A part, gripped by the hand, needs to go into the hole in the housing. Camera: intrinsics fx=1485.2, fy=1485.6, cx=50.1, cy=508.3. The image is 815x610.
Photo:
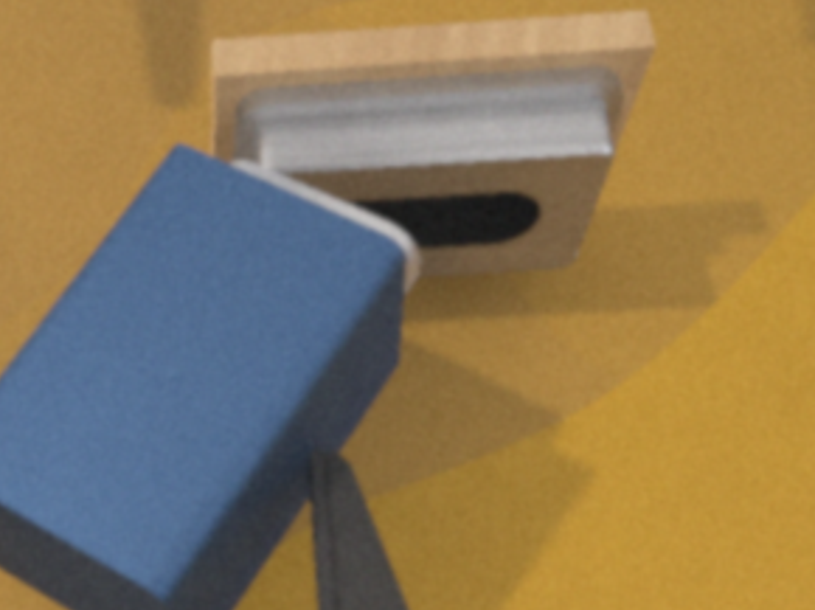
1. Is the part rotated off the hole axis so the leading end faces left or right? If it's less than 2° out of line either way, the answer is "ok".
Right

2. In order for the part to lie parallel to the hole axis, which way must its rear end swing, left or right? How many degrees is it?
Right, 35.8°

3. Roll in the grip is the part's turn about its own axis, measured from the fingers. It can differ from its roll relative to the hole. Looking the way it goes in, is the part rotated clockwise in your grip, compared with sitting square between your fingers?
No

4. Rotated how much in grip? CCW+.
+5.9°

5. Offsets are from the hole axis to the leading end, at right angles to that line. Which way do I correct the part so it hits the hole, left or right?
right

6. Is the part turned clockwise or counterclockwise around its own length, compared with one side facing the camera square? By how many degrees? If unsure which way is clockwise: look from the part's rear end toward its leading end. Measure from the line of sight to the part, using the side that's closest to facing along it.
Counterclockwise, 20.5°

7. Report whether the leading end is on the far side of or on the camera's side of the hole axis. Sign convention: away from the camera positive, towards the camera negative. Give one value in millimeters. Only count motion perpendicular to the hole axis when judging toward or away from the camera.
-14.2

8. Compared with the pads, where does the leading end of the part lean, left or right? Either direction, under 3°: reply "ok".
Right

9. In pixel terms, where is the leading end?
(320, 215)

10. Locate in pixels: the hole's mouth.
(424, 223)

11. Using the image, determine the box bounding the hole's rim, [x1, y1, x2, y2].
[310, 191, 541, 253]

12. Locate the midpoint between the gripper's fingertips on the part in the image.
(135, 462)

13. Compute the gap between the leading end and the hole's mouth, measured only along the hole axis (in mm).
7.2 mm

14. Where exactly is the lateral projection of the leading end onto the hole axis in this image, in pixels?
(432, 277)

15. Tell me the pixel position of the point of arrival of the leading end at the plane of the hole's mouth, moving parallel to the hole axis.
(314, 159)

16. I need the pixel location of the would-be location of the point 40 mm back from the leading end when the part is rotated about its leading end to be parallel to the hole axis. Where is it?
(359, 575)
